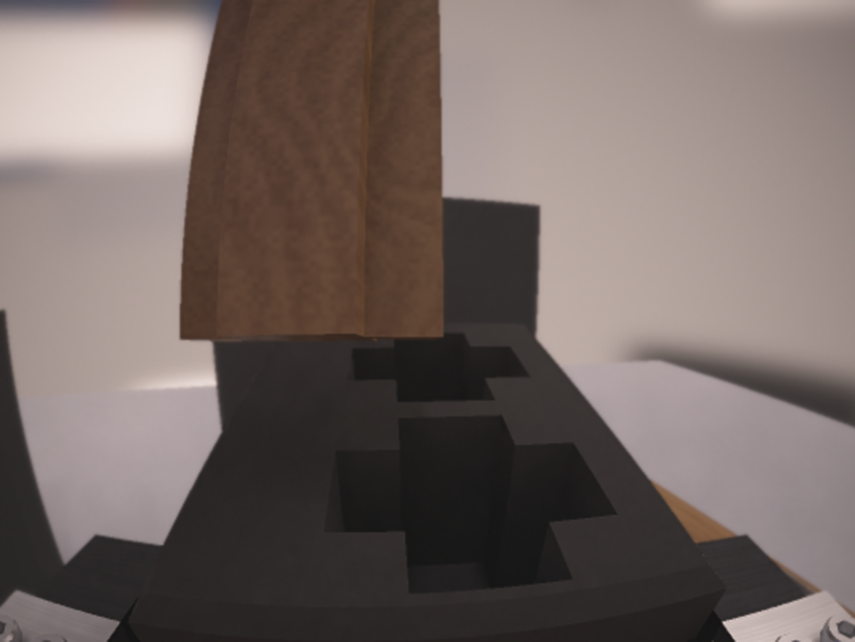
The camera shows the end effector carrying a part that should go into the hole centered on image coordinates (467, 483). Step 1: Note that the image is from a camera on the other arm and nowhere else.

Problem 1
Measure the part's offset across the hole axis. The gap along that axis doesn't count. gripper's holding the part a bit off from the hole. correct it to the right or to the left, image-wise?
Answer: to the right
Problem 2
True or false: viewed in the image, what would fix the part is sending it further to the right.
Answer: True
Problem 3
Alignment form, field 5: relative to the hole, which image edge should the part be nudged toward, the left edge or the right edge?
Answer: Right edge
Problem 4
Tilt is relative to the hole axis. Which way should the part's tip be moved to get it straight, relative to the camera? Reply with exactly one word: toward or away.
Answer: away
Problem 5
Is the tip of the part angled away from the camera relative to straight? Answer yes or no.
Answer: no
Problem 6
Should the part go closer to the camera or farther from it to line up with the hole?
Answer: Closer
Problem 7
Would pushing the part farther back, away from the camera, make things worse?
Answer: Yes
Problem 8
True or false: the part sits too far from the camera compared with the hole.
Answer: True
